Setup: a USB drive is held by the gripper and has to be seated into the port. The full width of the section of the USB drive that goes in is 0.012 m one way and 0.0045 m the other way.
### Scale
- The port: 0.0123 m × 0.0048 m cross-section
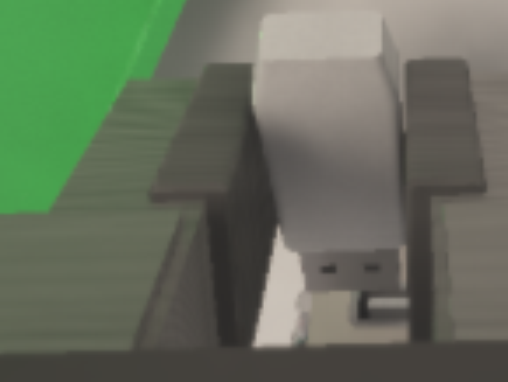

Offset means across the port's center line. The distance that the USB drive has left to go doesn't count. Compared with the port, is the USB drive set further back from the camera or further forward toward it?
Further back
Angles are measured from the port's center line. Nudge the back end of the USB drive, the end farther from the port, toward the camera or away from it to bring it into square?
Away from it
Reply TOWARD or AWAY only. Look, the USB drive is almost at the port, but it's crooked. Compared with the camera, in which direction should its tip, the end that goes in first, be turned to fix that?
TOWARD
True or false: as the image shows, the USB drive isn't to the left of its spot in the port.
False
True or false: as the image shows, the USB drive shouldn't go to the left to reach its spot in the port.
True
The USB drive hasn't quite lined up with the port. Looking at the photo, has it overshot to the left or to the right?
It has overshot to the left.
